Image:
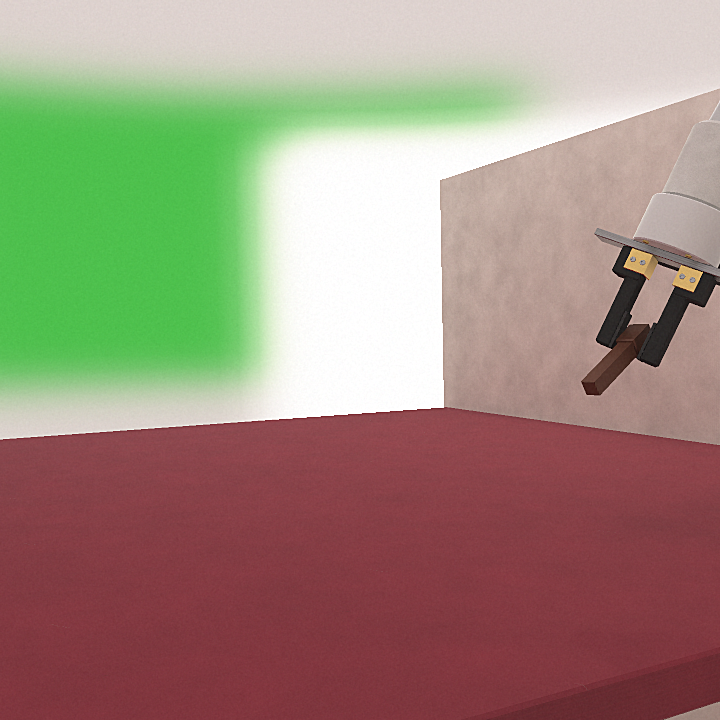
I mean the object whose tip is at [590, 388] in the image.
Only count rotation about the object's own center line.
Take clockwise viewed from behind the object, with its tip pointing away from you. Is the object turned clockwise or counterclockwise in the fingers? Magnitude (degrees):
28 deg clockwise
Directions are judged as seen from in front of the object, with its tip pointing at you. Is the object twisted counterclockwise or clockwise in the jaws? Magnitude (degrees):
28 deg counterclockwise
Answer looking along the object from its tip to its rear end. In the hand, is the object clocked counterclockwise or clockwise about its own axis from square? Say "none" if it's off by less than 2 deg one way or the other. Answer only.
counterclockwise
